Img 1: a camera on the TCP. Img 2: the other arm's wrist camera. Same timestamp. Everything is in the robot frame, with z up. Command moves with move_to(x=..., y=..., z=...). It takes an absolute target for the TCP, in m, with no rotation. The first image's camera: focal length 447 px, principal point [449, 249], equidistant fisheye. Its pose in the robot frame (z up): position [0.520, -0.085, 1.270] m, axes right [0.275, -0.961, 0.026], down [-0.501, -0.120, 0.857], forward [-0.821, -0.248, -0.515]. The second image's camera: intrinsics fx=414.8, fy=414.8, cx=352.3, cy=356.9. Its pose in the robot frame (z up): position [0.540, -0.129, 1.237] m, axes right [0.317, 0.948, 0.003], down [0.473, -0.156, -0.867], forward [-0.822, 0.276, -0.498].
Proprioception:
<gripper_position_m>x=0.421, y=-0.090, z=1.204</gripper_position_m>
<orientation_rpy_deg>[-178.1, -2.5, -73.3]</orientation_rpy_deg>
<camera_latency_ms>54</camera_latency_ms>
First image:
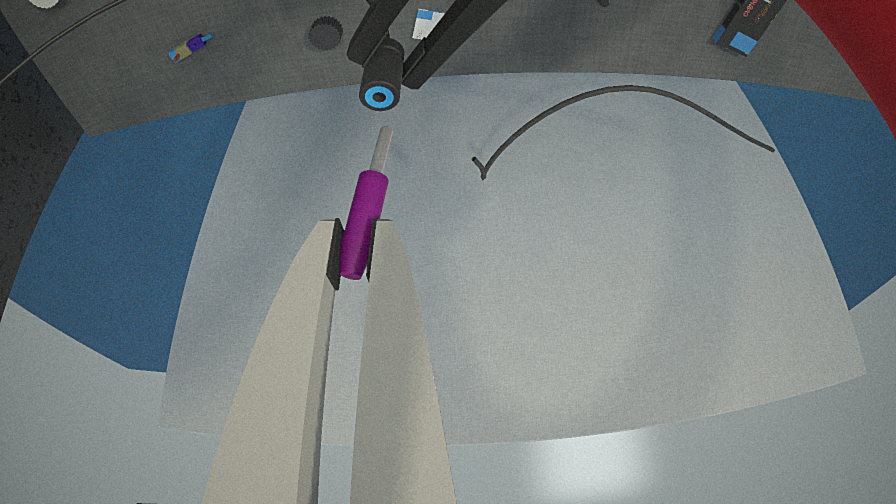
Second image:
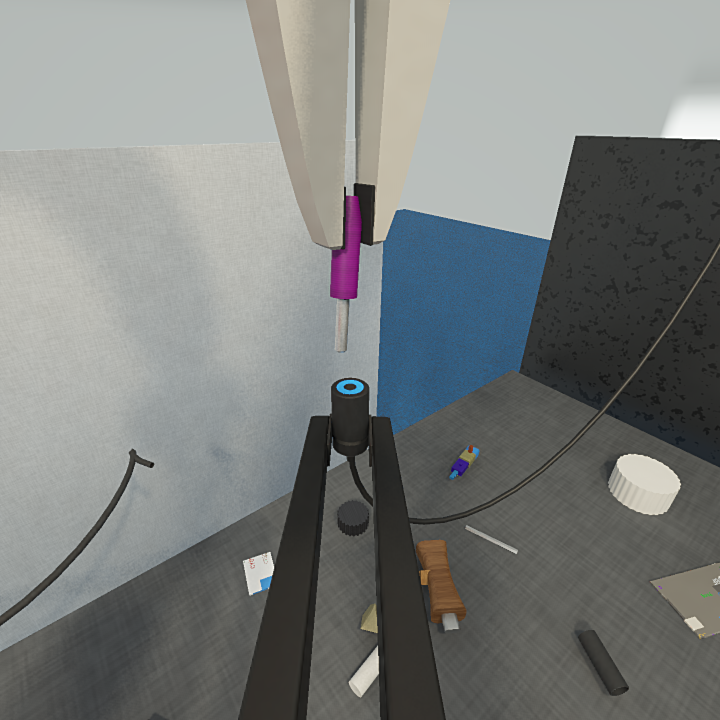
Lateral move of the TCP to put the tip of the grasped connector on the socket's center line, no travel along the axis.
move_to(x=0.420, y=-0.086, z=1.204)
